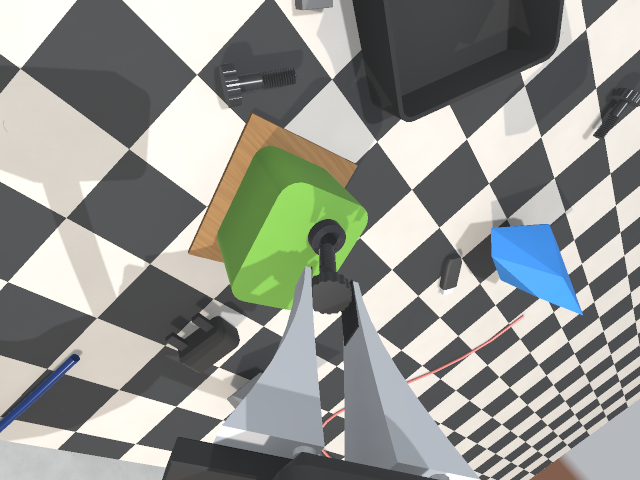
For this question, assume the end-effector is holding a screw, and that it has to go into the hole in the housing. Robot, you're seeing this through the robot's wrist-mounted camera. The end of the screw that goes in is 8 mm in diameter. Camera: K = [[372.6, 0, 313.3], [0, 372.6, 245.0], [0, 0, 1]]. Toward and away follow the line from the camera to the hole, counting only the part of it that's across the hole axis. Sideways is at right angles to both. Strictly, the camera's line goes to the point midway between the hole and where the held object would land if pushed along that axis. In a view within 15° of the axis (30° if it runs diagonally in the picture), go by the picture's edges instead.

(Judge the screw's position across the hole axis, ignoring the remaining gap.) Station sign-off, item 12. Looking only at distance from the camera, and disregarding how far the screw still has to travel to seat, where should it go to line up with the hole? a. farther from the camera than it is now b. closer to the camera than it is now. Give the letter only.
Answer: b
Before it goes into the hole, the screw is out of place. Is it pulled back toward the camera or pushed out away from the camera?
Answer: Pushed out
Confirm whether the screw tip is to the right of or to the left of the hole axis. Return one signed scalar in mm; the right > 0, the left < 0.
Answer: -3.4
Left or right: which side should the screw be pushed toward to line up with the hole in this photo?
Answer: right
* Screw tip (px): (326,249)
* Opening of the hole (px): (329,241)
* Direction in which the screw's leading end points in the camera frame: [0.00, -0.57, 0.82]
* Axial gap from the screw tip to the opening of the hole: 1.4 mm
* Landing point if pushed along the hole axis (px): (325,247)
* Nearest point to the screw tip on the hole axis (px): (330,243)
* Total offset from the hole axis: 3.9 mm
